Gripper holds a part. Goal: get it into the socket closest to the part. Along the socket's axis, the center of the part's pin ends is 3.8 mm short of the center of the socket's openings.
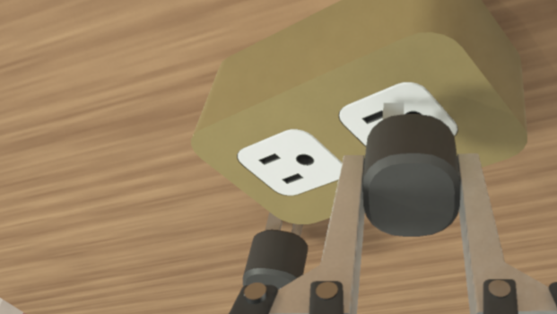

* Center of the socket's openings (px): [398, 123]
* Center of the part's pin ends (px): [410, 121]
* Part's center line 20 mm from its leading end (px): [411, 159]
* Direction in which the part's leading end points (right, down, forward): [0.00, -0.48, 0.88]
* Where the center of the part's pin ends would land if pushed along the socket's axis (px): [411, 112]
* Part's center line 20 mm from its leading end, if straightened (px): [406, 172]
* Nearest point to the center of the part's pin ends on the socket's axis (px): [397, 132]
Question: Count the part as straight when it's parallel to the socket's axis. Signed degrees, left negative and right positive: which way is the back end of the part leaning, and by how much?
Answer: +3°
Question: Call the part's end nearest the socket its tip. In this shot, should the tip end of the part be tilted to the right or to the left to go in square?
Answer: It should be tilted to the right.
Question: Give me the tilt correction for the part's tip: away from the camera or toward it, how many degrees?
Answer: Toward the camera, 15°
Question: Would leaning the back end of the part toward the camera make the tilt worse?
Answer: Yes
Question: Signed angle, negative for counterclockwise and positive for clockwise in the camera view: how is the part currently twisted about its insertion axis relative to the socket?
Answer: 32°
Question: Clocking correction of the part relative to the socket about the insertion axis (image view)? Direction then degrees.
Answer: CCW 32 deg
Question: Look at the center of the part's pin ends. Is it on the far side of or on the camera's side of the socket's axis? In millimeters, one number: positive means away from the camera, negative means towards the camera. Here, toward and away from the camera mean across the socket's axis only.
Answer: -6.0
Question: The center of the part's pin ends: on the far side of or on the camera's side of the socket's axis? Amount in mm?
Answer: 6.0 mm to the camera's side
